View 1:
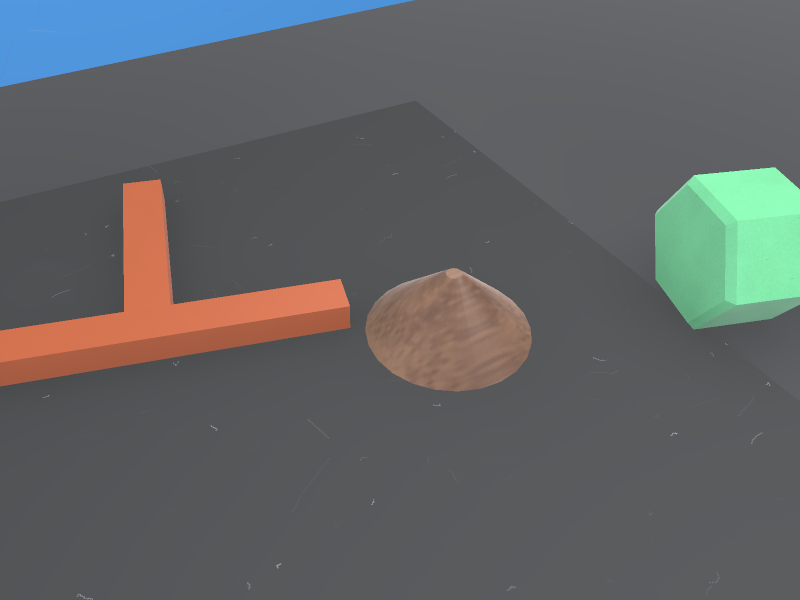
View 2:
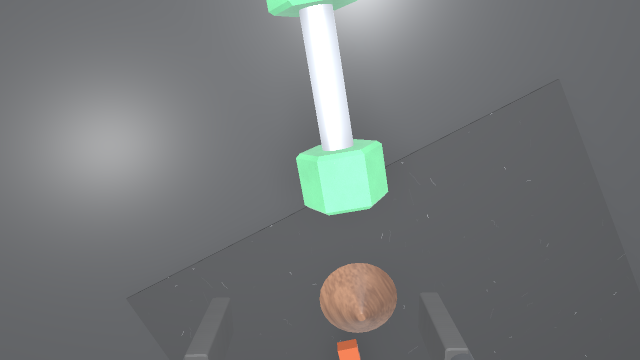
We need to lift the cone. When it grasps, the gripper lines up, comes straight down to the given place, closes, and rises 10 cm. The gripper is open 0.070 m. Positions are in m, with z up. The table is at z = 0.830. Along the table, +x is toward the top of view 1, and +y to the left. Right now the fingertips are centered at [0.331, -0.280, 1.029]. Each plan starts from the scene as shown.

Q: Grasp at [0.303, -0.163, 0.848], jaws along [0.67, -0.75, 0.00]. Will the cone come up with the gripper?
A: No

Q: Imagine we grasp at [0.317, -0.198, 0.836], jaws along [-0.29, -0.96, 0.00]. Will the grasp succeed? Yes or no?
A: No
